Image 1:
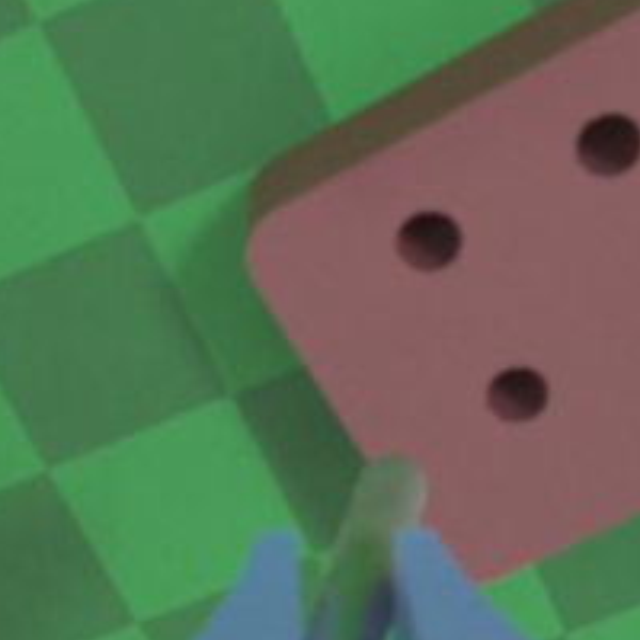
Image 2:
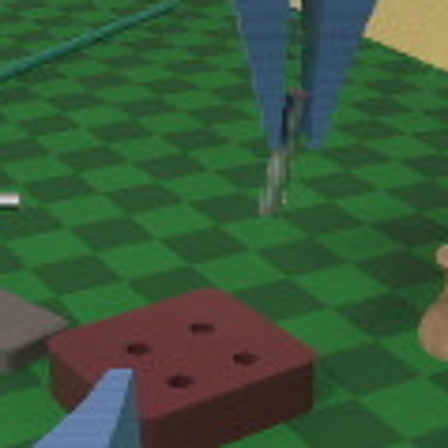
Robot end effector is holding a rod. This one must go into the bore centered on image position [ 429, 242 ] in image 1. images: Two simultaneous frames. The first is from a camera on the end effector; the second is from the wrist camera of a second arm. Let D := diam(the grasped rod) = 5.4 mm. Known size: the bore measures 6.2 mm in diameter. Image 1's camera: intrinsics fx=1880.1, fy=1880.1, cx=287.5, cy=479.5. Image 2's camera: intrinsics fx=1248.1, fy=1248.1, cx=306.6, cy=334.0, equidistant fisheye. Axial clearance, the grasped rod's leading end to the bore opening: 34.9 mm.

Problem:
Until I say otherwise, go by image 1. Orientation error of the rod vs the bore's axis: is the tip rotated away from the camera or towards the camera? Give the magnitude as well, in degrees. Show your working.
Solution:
Tip at (393, 483)
20 mm back along its center line: (355, 610)
If it were straight, that would be at (412, 625)
The difference has a component of 20.8 px towards the camera
At about 12.03 px/mm, that's 20.8 / 12.03 = 1.7 mm
Its rear end leans asin(1.7 / 20) = 5° that way, so its tip points away from the camera
Answer: away, 5°

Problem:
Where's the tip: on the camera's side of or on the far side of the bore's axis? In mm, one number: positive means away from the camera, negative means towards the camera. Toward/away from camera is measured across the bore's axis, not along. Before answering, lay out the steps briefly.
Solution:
Image 1: tip at (393, 483), bore at (429, 242)
Image 2: tip at (268, 212), bore at (245, 358)
Let g be the gap along the axis, d the offset away from image 1's camera, and s the offset to the right in image 1
s ≈ -6.6 mm
In image 1 it looks 17.8 mm out along the axis: 0.39 g + 0.92 d + 0.04 s = 17.8
In image 2 it looks 33.7 mm out along the axis: 0.87 g + 0.47 d - 0.15 s = 33.7
Solving: g = 35.0 mm, d = 4.8 mm
Answer: 4.8

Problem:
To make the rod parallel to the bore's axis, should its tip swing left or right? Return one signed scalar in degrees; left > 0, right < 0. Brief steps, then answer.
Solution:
Tip at (393, 483)
20 mm back along its center line: (355, 610)
If it were straight, that would be at (412, 625)
The difference has a component of 53.3 px left
At about 14.39 px/mm, that's 53.3 / 14.39 = 3.7 mm
Its rear end leans asin(3.7 / 20) = 11° that way, so its tip points right
Answer: 11
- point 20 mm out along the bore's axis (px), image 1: (448, 332)
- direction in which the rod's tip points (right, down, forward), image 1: [0.18, -0.44, 0.88]
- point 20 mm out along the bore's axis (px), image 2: (246, 283)
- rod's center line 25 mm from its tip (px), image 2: (294, 113)
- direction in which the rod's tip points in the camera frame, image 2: [-0.24, 0.84, 0.48]
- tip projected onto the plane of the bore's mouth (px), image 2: (265, 344)
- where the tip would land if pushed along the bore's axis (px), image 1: (369, 303)

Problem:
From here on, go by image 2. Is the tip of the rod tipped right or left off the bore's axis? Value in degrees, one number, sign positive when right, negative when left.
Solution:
-12

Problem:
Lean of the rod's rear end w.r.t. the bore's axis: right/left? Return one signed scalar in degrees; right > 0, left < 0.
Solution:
12
